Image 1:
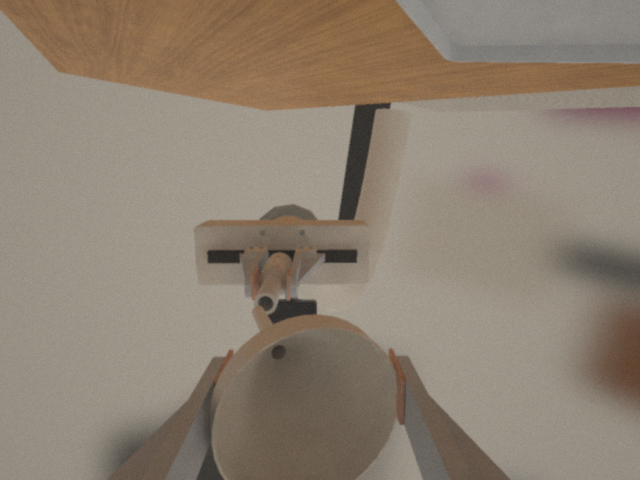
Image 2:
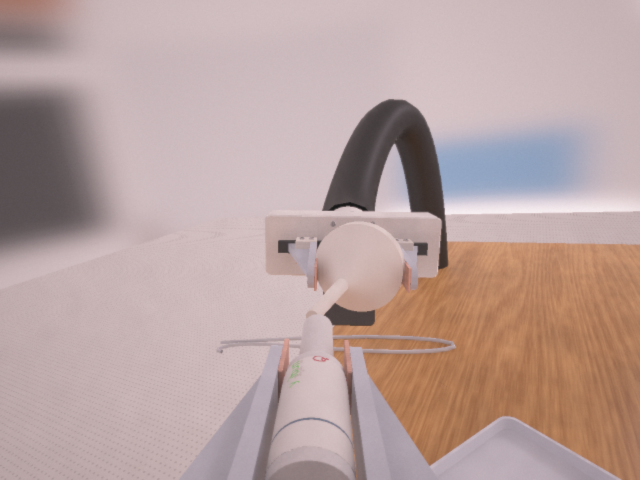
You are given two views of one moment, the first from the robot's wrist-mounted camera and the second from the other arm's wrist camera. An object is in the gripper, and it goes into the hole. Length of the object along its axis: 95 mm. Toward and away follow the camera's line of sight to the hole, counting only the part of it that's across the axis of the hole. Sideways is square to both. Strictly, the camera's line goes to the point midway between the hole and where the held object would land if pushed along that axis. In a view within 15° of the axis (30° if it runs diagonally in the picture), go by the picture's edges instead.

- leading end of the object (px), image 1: (257, 311)
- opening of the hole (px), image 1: (265, 303)
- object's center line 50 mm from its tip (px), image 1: (279, 353)
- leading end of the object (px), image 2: (312, 316)
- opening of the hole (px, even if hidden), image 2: (317, 327)
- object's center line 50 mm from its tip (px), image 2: (342, 284)
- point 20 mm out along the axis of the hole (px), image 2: (318, 310)
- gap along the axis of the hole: 10.8 mm
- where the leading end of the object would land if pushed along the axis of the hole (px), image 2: (311, 326)
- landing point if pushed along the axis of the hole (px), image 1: (260, 304)

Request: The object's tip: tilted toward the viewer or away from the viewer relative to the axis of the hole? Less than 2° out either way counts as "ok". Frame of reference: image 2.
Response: ok

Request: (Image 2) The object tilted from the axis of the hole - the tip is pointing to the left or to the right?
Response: left

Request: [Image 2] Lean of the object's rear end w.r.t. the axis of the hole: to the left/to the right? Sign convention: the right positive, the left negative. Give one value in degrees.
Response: 19

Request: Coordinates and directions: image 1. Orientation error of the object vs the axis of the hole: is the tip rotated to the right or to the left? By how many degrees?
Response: left, 18°

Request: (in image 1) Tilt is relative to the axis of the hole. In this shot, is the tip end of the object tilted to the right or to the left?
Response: It's tilted to the left.
